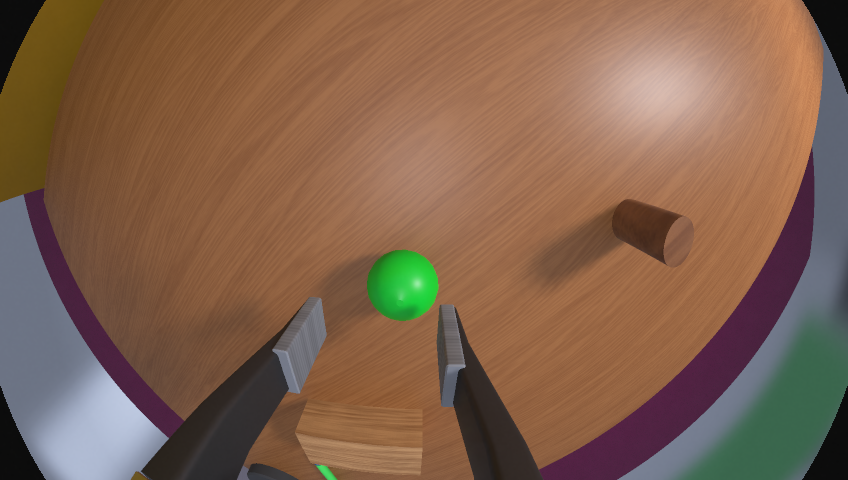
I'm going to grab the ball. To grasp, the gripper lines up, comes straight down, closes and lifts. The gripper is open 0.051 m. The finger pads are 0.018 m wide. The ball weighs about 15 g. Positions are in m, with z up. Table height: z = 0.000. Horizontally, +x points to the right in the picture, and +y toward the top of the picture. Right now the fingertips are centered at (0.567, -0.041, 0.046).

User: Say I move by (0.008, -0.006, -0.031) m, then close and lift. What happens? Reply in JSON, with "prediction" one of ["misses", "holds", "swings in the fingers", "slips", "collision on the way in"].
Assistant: {"prediction": "holds"}

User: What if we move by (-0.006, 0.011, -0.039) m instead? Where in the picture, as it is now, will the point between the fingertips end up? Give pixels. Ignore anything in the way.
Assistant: (377, 265)

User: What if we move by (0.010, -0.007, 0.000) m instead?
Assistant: (401, 334)

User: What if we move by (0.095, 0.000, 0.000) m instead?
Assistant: (579, 313)

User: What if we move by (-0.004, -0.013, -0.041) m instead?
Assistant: (383, 300)

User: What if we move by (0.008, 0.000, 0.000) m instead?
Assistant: (398, 322)

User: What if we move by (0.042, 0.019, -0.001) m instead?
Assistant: (478, 282)
